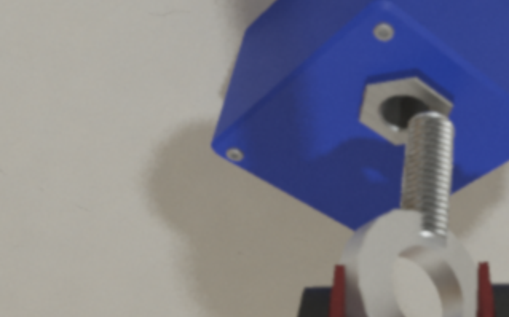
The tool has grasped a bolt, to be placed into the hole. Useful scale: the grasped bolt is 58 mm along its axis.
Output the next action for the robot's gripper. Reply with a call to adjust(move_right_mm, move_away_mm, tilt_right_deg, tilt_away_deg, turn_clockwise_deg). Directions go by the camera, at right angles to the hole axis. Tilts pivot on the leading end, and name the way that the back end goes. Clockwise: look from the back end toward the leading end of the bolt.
adjust(-5.9, 1.4, -1, -1, 0)
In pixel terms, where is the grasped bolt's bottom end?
(431, 126)
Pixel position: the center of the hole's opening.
(404, 114)
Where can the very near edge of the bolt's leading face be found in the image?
(433, 111)
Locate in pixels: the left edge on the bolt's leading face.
(408, 124)
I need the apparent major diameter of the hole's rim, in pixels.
50
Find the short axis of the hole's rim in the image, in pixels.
34
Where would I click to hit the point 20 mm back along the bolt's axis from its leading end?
(425, 202)
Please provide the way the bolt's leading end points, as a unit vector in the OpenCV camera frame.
[0.04, -0.84, 0.54]
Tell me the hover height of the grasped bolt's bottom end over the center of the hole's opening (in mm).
4.0
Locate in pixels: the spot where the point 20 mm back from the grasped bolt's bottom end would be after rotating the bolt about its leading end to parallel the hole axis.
(423, 201)
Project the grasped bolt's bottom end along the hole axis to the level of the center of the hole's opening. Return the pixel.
(432, 112)
